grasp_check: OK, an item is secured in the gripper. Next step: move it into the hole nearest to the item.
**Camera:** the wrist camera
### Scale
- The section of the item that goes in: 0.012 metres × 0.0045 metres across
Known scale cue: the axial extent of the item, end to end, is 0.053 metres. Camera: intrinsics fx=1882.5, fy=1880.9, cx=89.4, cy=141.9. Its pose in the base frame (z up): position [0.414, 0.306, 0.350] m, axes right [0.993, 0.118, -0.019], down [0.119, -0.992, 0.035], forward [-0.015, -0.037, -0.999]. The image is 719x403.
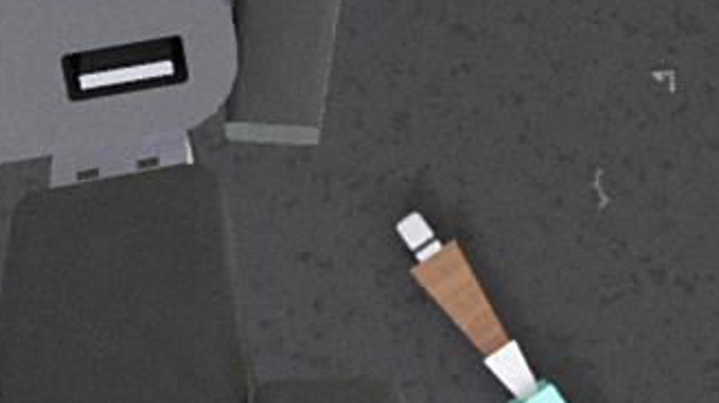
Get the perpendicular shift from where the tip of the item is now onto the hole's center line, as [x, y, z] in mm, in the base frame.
[0.2, 0.0, 0.0]

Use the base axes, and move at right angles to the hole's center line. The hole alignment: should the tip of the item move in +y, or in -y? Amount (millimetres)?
0.0 mm

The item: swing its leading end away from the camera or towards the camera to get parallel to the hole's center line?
away

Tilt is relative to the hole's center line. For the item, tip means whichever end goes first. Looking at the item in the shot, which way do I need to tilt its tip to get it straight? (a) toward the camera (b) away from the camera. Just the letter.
b

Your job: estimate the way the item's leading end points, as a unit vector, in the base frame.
[-0.04, 0.39, -0.92]

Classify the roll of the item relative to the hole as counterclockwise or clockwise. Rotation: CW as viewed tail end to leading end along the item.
counterclockwise

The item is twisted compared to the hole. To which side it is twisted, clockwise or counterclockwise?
Counterclockwise

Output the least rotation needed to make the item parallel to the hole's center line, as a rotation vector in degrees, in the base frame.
[-6, 0, 0]
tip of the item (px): [123, 163]
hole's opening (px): [124, 68]
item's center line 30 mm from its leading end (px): [120, 338]
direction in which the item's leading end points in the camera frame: [0.02, -0.42, 0.91]
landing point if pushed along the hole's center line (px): [122, 68]
